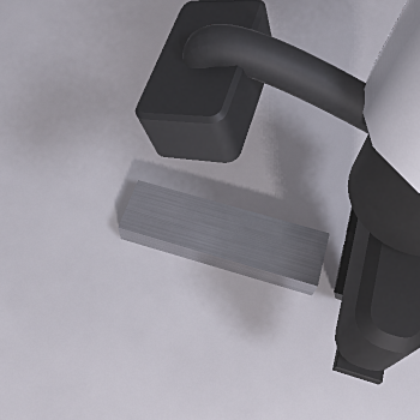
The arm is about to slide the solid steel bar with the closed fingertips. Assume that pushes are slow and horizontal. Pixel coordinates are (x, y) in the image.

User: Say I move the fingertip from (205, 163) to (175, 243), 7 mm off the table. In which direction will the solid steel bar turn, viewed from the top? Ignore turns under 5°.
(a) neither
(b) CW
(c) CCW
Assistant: c

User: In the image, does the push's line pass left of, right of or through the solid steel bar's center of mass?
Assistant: Left of it

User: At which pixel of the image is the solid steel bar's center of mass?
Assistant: (222, 236)
